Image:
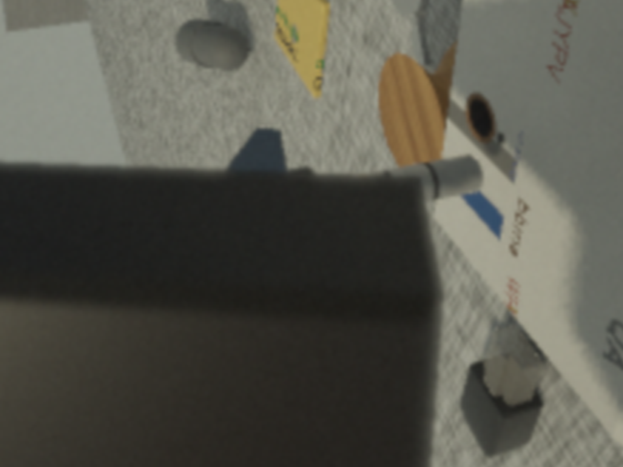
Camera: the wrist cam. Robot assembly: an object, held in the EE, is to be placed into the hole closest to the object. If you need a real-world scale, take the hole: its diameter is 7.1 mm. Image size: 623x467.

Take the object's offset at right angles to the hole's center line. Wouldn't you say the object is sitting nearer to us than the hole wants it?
Yes

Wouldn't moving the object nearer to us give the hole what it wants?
No

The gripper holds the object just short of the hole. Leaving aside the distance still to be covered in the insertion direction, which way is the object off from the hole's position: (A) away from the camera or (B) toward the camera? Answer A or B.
B

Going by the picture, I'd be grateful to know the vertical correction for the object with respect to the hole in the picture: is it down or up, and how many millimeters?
Up, 8.8 mm
